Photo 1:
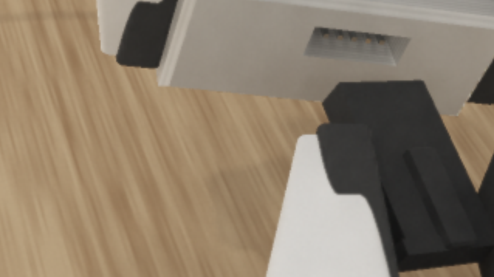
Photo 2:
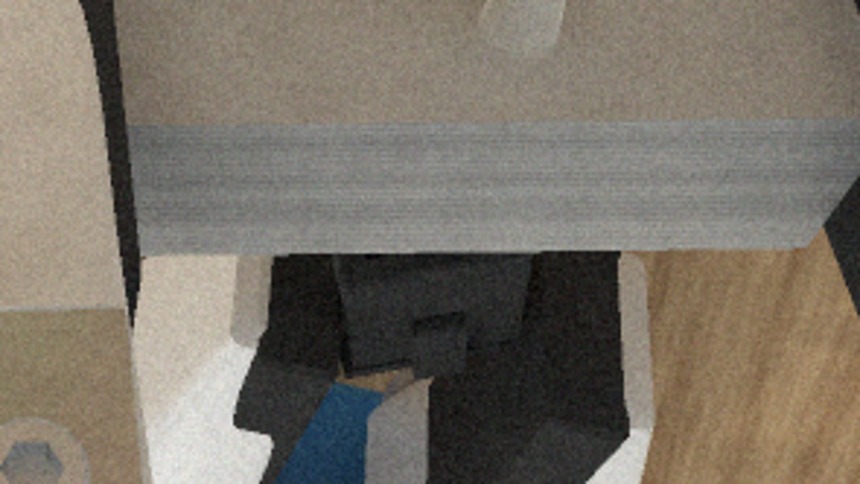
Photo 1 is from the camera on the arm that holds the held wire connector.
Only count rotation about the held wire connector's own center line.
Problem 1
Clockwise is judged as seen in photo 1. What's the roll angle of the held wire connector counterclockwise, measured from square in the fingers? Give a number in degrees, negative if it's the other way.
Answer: -19
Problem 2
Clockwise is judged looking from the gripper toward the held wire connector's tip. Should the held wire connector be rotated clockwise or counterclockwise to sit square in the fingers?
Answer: counterclockwise
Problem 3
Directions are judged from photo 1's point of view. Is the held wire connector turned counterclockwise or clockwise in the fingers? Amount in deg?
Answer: clockwise, 19°
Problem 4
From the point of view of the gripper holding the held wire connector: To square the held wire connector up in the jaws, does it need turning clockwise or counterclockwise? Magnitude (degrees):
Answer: counterclockwise, 19°
